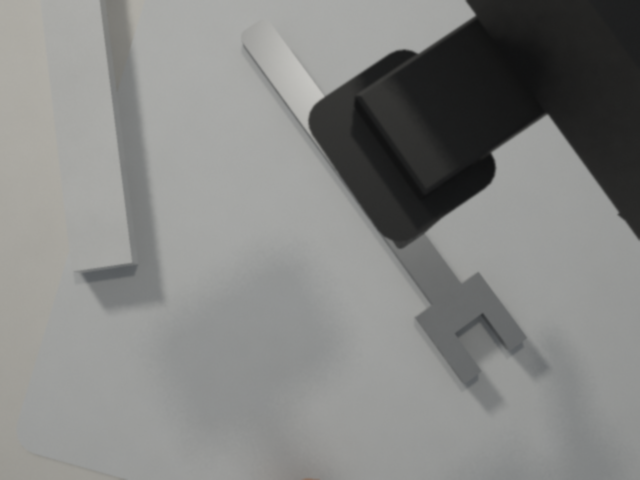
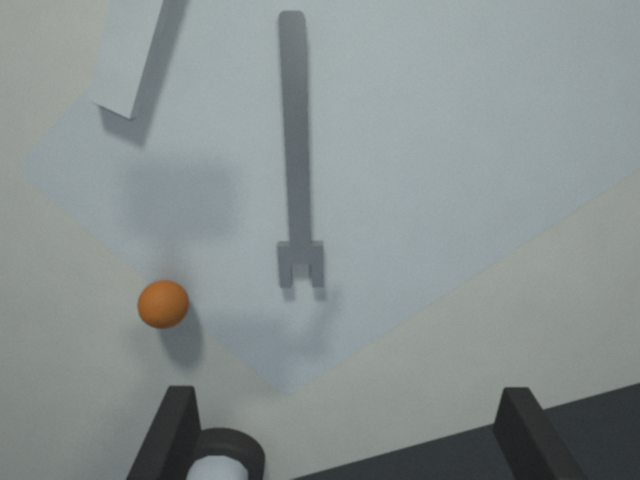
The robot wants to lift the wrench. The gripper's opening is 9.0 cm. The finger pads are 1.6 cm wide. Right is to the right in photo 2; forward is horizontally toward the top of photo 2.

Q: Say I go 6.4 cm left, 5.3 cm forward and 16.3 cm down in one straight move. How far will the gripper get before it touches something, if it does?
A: All the way
